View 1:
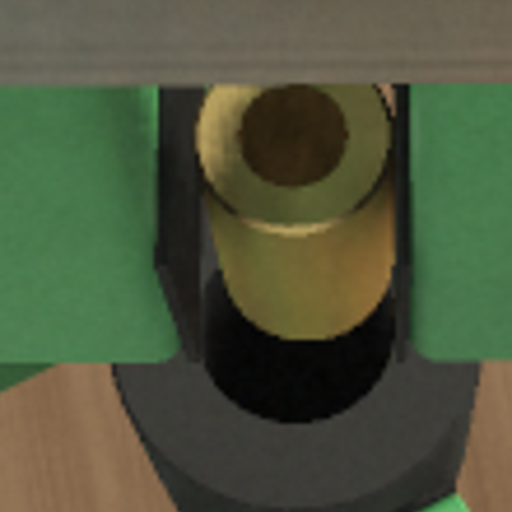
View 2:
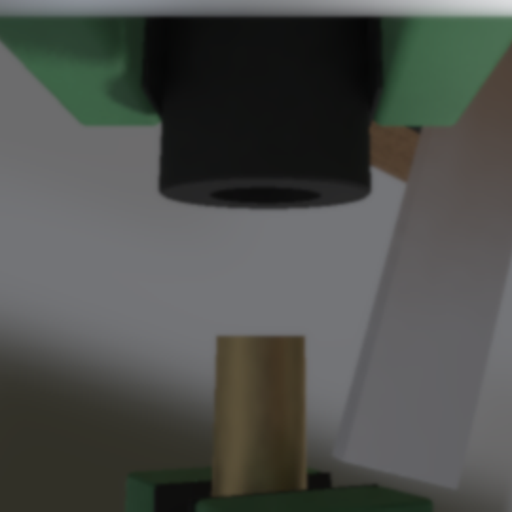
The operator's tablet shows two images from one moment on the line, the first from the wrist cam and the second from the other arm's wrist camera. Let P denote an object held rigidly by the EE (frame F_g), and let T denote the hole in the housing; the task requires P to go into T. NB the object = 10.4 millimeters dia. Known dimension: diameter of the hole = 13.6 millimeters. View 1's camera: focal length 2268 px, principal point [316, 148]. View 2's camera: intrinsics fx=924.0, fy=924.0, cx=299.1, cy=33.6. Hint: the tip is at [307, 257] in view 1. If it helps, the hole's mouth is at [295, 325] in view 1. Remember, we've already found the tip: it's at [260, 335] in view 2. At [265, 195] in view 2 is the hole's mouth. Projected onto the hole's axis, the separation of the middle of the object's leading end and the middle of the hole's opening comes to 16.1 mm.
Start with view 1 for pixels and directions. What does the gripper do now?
Shift the object 0.001 m left. Then guide it straight in.
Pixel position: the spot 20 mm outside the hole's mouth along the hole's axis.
[284, 243]
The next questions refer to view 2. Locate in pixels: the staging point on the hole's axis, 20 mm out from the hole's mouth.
[263, 371]
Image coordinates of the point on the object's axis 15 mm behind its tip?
[259, 477]
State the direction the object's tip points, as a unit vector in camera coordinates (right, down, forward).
[0.00, -0.95, 0.31]
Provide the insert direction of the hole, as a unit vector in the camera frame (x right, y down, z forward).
[0.00, -0.95, 0.31]
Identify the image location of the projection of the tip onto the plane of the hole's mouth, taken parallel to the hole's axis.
[262, 197]
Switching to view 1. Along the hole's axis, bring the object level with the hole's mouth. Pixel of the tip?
[314, 321]
